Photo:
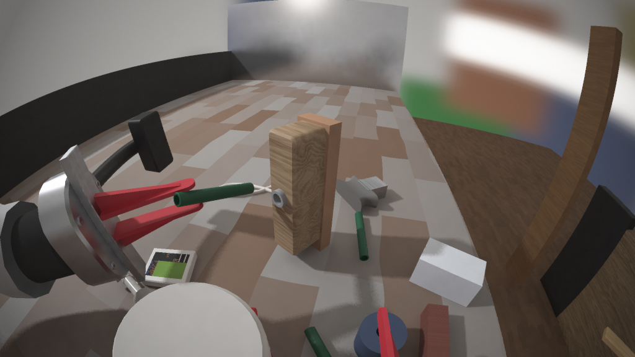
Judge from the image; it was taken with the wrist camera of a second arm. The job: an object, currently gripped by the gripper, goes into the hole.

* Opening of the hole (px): x=277, y=199
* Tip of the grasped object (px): x=250, y=188
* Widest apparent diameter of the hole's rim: 12 px
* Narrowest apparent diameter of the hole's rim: 6 px
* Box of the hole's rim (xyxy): [273, 193, 281, 204]
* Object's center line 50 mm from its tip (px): x=189, y=197
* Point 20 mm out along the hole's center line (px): x=252, y=212
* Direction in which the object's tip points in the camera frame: [0.45, -0.08, 0.89]
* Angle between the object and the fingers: 44 degrees
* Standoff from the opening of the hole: 7.1 mm
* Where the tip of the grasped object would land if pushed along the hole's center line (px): x=258, y=184
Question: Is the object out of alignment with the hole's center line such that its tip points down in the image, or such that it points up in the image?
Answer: Down
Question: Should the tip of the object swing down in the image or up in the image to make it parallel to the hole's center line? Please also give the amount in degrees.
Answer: Up, 9 degrees
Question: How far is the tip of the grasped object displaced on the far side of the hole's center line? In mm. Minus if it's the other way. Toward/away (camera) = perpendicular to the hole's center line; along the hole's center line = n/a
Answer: +13.9
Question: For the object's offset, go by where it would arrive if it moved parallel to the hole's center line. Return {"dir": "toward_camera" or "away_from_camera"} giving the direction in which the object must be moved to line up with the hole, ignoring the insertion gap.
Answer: {"dir": "toward_camera"}
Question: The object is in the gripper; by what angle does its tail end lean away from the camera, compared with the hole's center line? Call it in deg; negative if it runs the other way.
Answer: -22
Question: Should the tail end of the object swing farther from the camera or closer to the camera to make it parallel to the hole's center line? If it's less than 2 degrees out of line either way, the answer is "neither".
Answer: Farther
